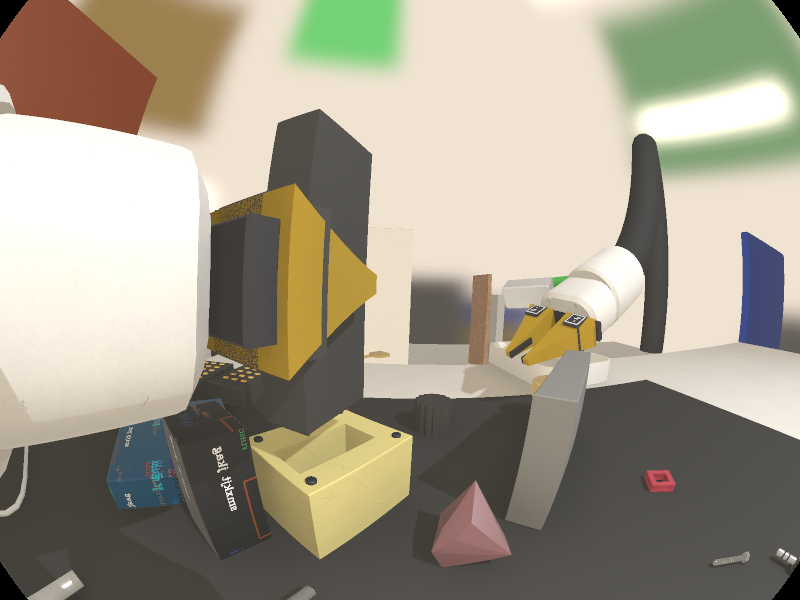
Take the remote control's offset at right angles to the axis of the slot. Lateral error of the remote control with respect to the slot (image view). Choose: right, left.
Left
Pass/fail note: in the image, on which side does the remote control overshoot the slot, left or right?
Left
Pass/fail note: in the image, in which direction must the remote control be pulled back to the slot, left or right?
Right
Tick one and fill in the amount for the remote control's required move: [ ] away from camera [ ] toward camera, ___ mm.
Away from camera, 3.5 mm
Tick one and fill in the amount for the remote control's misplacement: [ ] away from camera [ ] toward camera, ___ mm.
Toward camera, 3.5 mm
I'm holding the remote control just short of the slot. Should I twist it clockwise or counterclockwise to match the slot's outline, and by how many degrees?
Clockwise, 17 degrees.
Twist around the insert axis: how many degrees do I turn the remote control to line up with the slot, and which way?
17°, clockwise
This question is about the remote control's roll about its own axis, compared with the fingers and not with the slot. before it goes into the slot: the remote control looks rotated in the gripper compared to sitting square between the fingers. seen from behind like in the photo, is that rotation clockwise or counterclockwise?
counterclockwise
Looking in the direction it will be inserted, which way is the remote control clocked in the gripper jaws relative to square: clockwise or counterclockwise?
Counterclockwise
